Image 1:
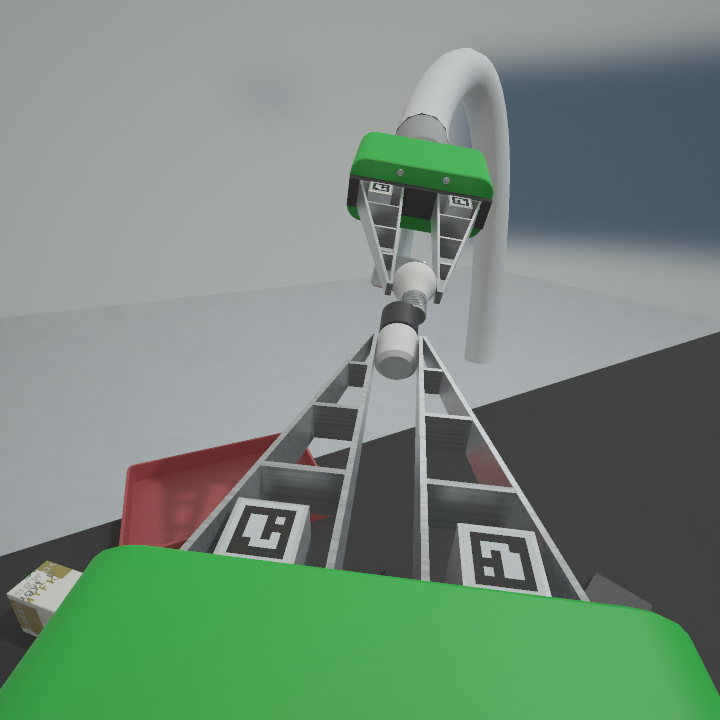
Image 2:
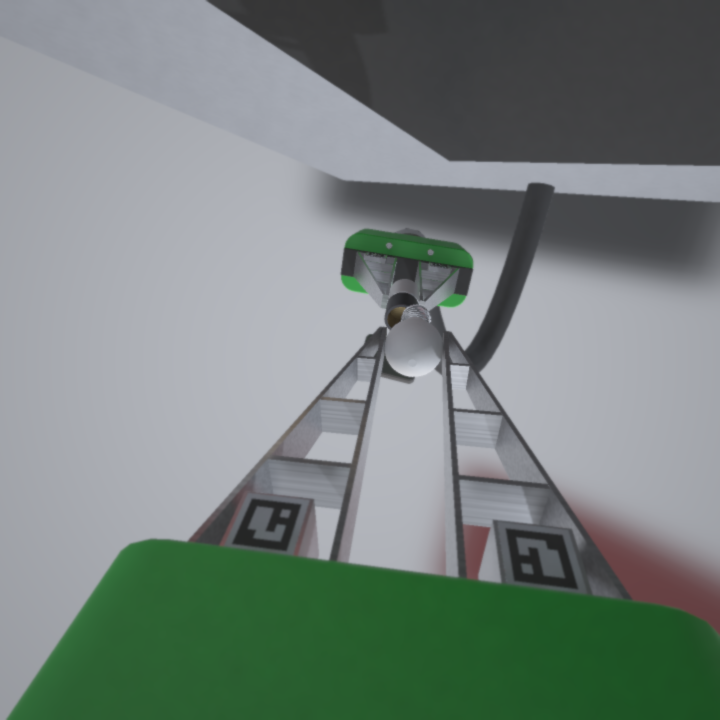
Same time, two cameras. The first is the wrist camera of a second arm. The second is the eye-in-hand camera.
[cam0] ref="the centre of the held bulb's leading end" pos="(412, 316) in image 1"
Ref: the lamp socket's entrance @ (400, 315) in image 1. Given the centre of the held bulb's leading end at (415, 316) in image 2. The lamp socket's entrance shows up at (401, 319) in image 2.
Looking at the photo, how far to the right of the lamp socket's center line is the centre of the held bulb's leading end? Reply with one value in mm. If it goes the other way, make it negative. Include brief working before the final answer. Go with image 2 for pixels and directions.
Leading end at (415, 316), lamp socket at (401, 319)
Gap along the axis ≈ 11.4 mm
Pushed straight in, it lands at (416, 306)
Its miss has a component of 14.2 px right
Scale that way ≈ 1.95 px/mm
Offset = 14.2 / 1.95 = 7.3 mm
So: +7.3
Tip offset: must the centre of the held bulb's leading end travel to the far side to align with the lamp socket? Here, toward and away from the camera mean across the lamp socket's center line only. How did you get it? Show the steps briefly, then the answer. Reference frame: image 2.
Leading end at (415, 316), lamp socket at (401, 319)
Gap along the axis ≈ 11.4 mm
Pushed straight in, it lands at (416, 306)
Its miss has a component of 14.3 px to the near side
Scale that way ≈ 1.75 px/mm
Offset = 14.3 / 1.75 = 8.2 mm
So: Yes
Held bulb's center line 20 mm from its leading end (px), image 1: (413, 294)
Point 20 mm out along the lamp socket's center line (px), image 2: (398, 338)
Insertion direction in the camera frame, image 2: [0.13, -0.53, 0.83]
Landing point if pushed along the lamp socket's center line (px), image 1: (412, 330)
